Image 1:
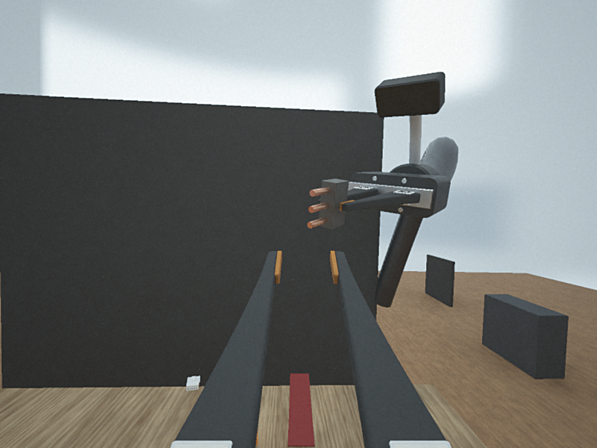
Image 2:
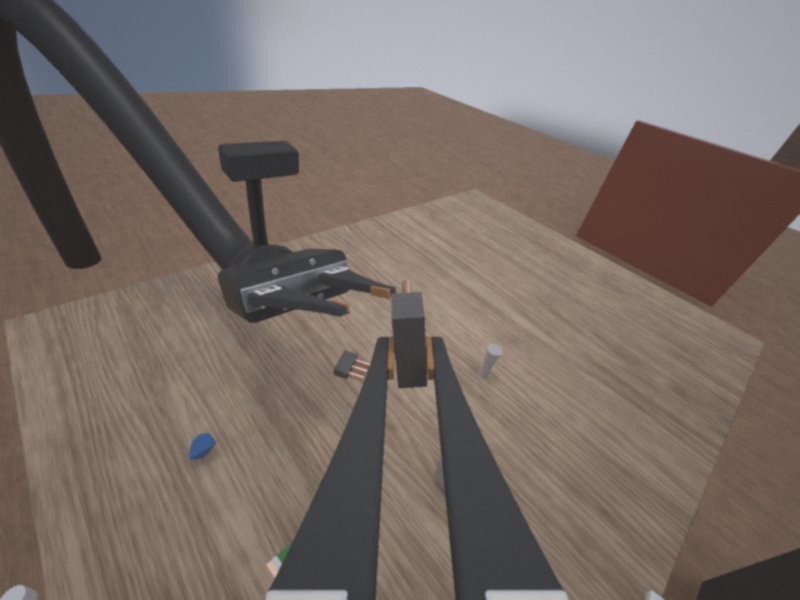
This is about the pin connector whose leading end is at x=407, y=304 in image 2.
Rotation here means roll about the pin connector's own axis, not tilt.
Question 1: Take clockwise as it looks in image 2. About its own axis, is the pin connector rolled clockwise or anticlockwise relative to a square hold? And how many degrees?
4° anticlockwise

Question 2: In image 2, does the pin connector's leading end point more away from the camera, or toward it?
Away

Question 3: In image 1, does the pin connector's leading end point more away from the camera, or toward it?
Toward

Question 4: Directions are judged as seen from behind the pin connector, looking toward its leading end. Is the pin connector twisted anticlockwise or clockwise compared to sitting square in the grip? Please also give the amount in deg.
4° anticlockwise
